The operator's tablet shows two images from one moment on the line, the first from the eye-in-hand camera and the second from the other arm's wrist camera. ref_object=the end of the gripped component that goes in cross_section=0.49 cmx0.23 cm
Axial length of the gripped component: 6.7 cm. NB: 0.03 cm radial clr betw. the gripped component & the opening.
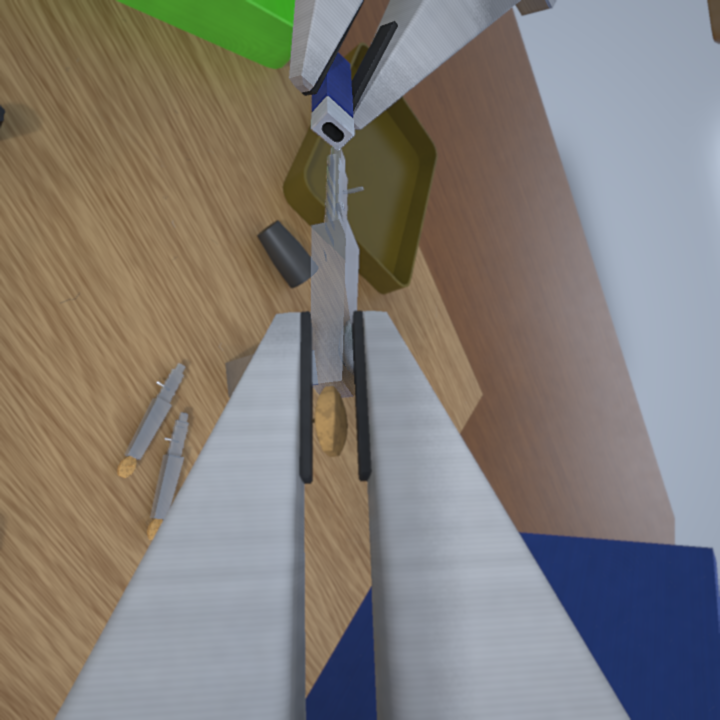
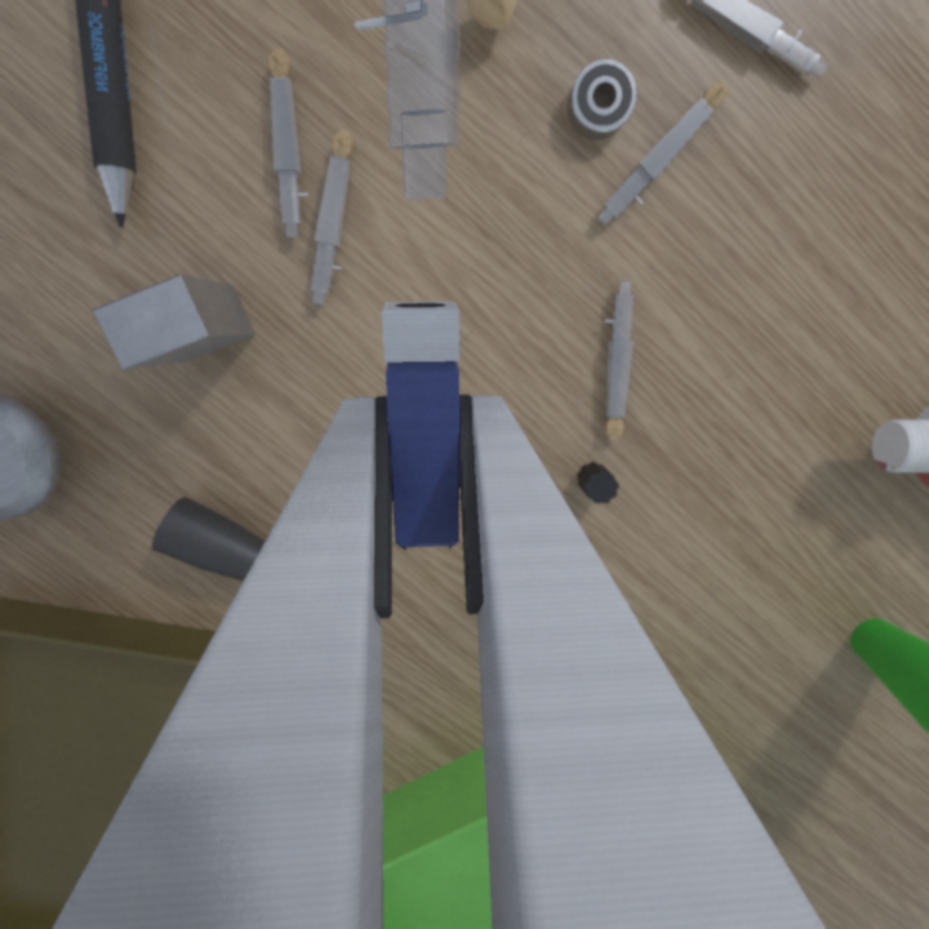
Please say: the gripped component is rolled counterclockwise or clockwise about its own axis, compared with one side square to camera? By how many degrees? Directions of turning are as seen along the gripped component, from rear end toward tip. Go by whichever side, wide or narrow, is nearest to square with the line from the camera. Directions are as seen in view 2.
Clockwise, 30°

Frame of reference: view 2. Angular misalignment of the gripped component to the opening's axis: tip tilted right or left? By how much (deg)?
0°

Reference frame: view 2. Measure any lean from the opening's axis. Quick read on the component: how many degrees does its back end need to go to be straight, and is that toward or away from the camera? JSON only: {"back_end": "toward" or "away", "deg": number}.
{"back_end": "toward", "deg": 3}

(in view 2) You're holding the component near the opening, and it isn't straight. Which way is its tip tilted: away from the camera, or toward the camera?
toward

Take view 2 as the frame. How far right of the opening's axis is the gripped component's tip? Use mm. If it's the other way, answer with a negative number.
0.8

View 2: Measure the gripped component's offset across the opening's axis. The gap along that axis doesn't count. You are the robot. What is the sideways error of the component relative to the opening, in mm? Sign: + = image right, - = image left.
+0.8 mm

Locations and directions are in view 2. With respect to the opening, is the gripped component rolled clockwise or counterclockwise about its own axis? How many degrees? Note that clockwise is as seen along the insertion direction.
Clockwise, 30°

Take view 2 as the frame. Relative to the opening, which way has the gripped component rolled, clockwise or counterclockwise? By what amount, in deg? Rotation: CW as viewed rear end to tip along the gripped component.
Clockwise, 30°

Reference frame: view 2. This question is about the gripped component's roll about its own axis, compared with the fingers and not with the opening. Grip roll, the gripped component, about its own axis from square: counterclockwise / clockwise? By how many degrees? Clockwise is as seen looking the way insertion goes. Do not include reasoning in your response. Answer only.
Counterclockwise, 18°

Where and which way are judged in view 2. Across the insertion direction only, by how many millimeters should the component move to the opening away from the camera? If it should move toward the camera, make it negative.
+2.3 mm

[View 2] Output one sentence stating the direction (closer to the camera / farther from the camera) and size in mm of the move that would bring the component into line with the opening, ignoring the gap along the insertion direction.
Move it 2.3 mm farther from the camera.
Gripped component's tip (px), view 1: x=337, y=154
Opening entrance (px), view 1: x=333, y=132
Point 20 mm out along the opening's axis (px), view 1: x=334, y=189
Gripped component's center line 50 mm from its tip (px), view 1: x=333, y=354
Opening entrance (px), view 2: x=420, y=305
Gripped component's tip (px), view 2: x=425, y=199
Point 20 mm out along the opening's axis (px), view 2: x=415, y=105
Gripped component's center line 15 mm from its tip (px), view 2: x=421, y=26
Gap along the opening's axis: 11.3 mm
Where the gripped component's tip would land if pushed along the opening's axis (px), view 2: x=427, y=308
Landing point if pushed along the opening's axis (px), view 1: x=337, y=123
